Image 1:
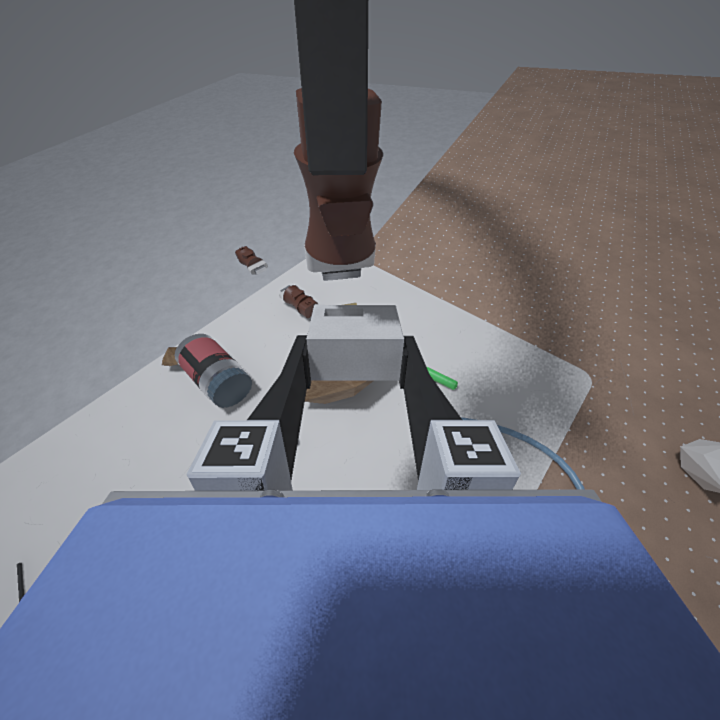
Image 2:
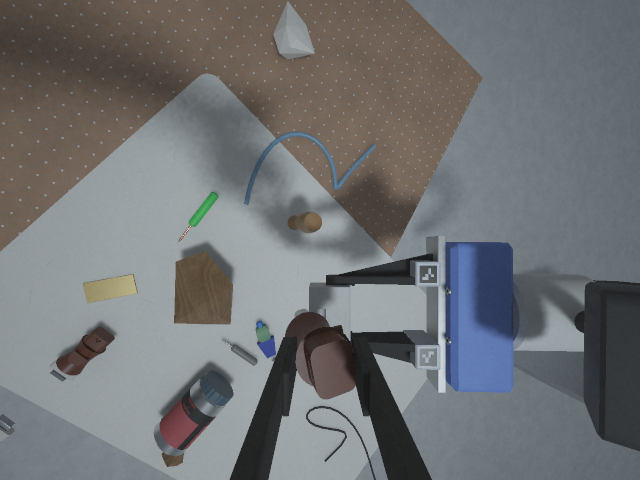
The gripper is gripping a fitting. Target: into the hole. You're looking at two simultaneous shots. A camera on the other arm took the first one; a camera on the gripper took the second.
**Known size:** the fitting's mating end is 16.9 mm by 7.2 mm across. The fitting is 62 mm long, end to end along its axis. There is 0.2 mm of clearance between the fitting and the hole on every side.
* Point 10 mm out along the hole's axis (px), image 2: [320, 325]
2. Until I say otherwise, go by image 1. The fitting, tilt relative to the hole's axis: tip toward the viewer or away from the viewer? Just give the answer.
Away
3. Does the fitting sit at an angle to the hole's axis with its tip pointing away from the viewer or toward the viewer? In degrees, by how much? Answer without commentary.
Away, 16 degrees
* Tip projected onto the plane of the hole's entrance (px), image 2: [304, 323]
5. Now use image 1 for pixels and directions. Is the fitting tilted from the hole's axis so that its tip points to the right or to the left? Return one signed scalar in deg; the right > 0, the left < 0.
-1
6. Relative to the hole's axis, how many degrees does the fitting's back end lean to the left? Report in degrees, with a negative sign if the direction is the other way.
-1
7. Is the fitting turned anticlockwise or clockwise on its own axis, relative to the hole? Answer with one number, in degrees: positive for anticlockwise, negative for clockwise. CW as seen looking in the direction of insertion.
11
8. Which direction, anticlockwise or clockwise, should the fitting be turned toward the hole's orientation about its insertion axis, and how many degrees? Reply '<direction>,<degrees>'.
clockwise,11
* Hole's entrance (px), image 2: [320, 321]
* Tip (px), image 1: [340, 274]
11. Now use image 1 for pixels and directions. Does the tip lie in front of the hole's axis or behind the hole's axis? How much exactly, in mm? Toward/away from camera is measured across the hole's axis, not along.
Behind, 11.6 mm
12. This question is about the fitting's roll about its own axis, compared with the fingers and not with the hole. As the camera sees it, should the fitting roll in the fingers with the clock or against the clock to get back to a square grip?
with the clock
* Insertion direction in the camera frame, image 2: [0.00, 0.01, 1.00]
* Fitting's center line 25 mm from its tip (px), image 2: [312, 341]
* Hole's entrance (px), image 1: [343, 312]
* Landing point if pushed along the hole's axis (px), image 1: [341, 301]
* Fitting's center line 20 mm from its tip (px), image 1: [340, 232]
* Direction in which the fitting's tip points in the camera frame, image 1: [-0.04, 0.61, 0.79]
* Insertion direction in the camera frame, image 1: [-0.01, 0.80, 0.59]
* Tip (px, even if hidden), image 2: [303, 329]
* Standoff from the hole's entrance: 12.9 mm
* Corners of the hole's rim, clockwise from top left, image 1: [325, 308], [363, 308], [363, 316], [323, 316]
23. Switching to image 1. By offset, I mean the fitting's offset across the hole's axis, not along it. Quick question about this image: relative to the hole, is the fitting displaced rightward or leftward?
It's displaced leftward.
